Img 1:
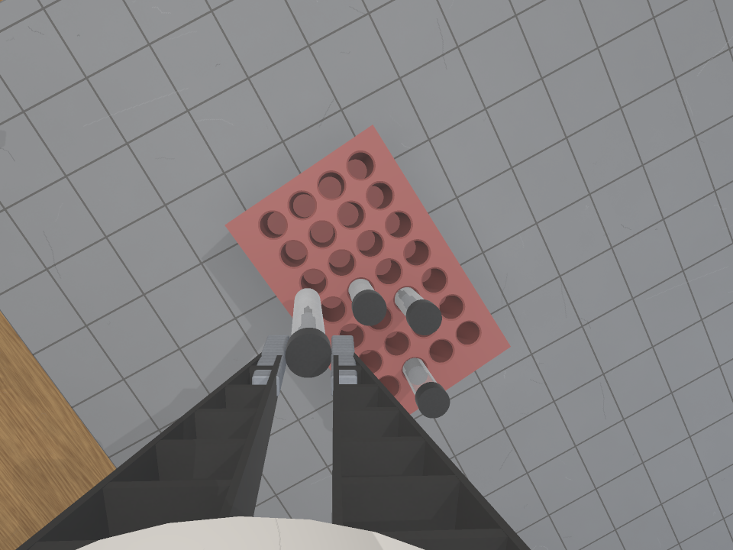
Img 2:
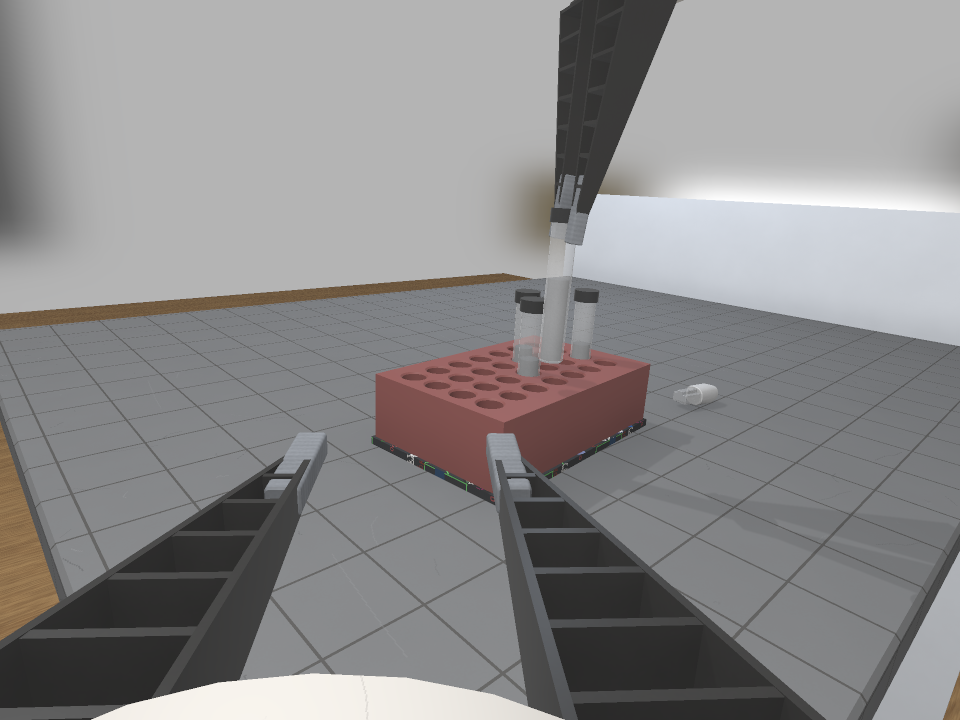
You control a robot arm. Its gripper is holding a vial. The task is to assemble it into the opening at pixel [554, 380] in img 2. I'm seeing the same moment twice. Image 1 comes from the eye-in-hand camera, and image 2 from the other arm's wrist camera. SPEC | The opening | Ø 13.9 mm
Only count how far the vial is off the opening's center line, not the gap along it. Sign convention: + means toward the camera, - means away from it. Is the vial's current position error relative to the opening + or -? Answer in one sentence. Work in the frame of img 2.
The error is +.
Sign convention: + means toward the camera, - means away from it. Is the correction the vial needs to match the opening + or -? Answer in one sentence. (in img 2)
The correction is -.
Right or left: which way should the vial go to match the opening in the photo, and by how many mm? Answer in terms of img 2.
Right, 3.4 mm
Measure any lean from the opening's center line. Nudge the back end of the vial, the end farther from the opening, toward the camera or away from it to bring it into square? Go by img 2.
Toward the camera
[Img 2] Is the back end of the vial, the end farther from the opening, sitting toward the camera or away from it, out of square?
Away from it
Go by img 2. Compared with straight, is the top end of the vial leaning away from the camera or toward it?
Away
